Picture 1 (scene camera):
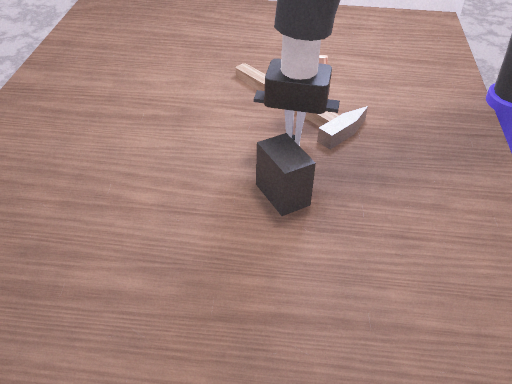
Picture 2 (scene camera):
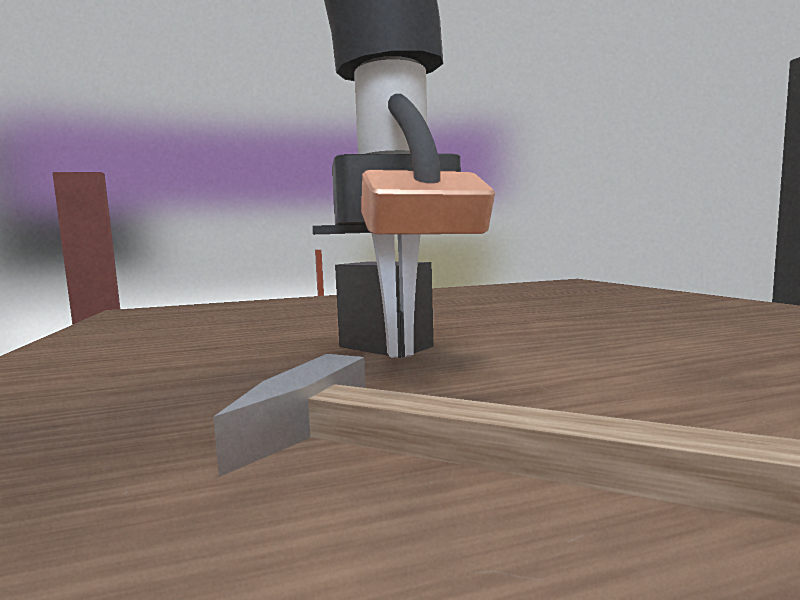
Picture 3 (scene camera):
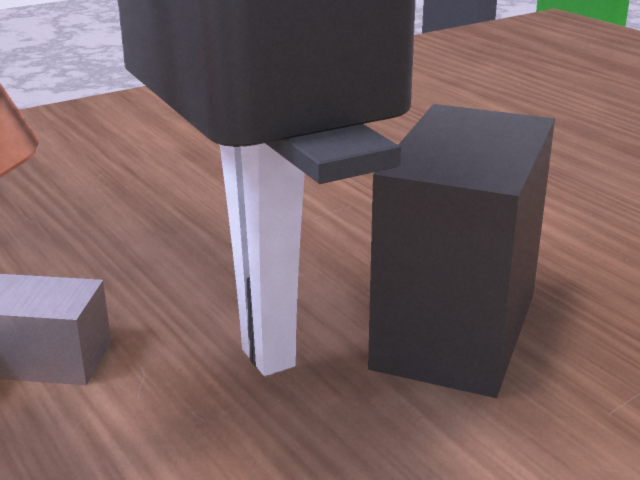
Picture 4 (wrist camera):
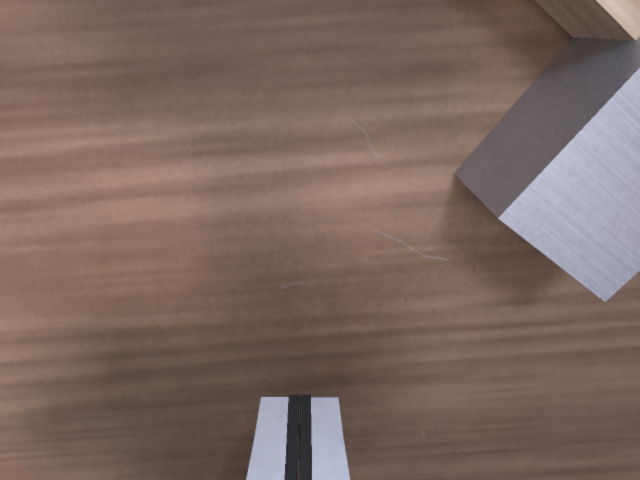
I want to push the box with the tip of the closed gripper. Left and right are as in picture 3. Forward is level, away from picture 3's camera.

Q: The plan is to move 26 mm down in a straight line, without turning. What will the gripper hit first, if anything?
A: The table
